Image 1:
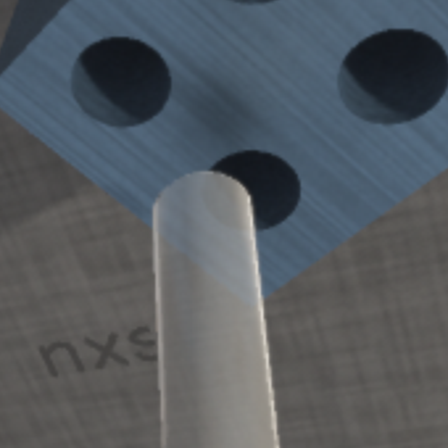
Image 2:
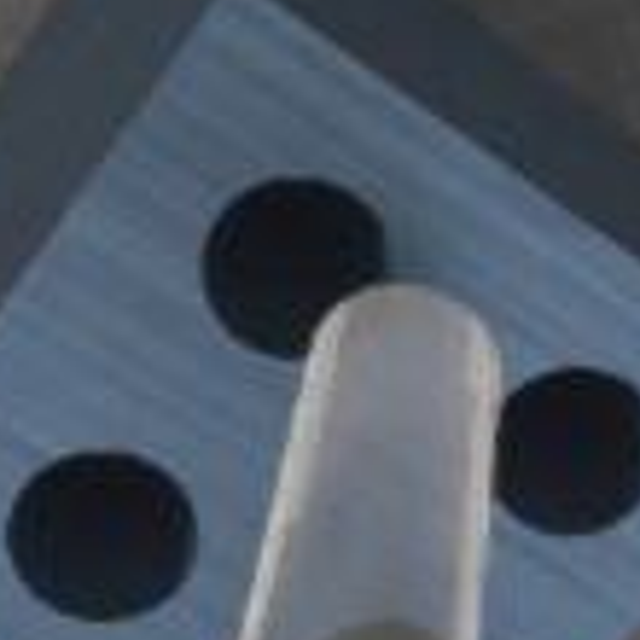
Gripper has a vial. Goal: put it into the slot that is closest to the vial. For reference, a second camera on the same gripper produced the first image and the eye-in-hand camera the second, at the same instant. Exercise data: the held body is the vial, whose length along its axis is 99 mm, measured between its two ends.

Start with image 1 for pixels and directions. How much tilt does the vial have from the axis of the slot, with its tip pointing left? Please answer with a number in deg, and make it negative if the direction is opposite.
9.7
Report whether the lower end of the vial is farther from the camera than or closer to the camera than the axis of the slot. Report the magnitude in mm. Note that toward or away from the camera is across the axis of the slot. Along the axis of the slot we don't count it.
Closer, 3.6 mm
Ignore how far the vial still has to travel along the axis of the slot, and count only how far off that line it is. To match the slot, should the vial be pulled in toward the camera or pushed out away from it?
Pushed out
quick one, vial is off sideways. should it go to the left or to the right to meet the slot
to the right
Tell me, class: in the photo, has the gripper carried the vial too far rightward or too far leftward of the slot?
It has carried it too far leftward.
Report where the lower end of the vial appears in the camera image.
(201, 207)
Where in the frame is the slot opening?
(250, 191)
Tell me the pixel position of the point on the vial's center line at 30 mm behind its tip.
(214, 382)
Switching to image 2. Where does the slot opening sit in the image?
(298, 270)
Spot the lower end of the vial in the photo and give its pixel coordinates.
(405, 369)
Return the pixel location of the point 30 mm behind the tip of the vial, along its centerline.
(373, 565)
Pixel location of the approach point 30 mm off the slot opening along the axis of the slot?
(344, 443)
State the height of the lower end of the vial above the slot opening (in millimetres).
9.1 mm
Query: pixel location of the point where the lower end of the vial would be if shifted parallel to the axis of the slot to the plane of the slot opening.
(389, 320)
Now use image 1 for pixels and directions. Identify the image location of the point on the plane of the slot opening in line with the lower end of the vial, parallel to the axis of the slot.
(209, 162)
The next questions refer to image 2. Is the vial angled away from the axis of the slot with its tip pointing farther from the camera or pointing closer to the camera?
Farther
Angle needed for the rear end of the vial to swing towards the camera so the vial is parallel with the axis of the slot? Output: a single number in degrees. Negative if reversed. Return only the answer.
-2.2
